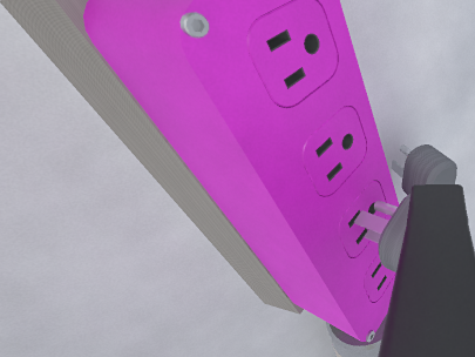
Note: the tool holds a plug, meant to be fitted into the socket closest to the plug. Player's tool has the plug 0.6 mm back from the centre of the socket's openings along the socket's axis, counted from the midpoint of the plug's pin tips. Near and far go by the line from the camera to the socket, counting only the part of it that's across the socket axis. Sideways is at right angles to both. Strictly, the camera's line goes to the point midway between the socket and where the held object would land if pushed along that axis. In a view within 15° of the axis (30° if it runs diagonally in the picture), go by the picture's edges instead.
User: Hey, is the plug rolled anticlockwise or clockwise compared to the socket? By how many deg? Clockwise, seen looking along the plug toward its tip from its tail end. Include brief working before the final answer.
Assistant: Across its tip, its midline runs from (359, 229) to (378, 200)
Matched to the socket, that would run from (358, 228) to (379, 202)
So it's rolled about 7° anticlockwise
Final answer: anticlockwise, 7 deg

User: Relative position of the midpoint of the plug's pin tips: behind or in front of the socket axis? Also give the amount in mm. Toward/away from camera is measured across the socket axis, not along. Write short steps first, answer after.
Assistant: Tip at (369, 215), socket at (365, 218)
Gap along the axis ≈ 0.6 mm
Pushed straight in, it lands at (368, 214)
Its miss has a component of 1.3 px away from the viewer
Scale that way ≈ 1.15 px/mm
Offset = 1.3 / 1.15 = 1.1 mm
Final answer: behind, 1.1 mm

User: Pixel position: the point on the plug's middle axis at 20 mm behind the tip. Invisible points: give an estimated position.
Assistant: (404, 228)

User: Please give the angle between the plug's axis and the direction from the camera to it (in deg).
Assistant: 56 deg

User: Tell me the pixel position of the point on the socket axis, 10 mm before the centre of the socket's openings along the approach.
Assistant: (383, 225)

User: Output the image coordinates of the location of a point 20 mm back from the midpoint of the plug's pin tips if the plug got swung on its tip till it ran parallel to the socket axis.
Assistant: (405, 228)

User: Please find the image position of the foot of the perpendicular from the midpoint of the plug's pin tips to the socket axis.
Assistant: (366, 219)

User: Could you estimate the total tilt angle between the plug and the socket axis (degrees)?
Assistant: 3 deg
